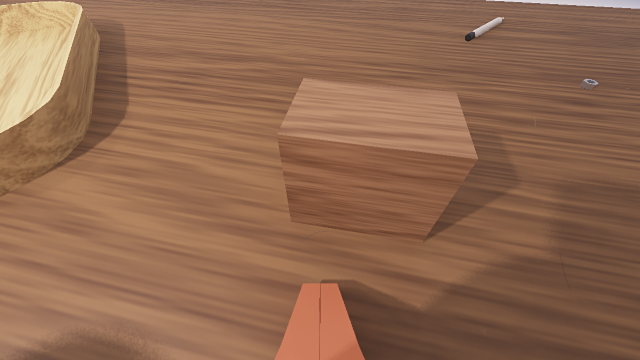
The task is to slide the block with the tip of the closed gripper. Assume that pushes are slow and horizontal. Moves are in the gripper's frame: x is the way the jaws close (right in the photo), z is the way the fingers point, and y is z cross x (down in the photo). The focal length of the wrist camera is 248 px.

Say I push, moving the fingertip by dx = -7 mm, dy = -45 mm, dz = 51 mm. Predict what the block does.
It slides, and turns clockwise by about 40° (seen from above).
